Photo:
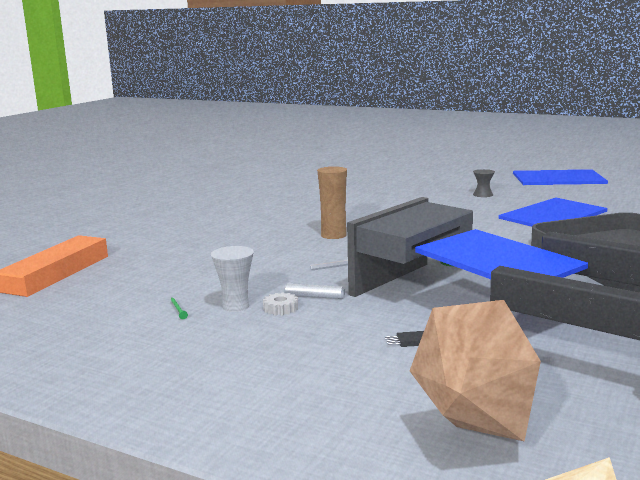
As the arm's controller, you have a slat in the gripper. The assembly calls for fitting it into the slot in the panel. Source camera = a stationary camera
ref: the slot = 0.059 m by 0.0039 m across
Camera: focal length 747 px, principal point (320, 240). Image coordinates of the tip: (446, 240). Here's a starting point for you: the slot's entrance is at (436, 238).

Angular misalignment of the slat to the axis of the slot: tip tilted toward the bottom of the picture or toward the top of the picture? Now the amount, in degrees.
4° up

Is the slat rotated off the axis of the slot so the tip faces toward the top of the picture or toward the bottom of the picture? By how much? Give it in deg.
4° up

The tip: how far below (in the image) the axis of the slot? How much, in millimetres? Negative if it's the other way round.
0.0

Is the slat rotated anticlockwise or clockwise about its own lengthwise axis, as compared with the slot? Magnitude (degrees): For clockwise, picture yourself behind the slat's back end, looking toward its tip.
1° anticlockwise

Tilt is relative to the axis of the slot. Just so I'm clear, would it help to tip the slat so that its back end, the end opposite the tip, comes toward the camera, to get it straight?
No

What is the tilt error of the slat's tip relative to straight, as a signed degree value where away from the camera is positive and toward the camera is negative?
+10°

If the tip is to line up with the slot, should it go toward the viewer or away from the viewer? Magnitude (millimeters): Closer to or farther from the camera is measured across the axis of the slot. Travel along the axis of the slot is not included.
0.0 mm
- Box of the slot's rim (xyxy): [411, 225, 460, 251]
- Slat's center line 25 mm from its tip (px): (472, 248)
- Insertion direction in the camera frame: [-0.73, -0.19, 0.66]
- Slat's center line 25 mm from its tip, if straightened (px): (477, 247)
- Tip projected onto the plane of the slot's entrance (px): (436, 238)
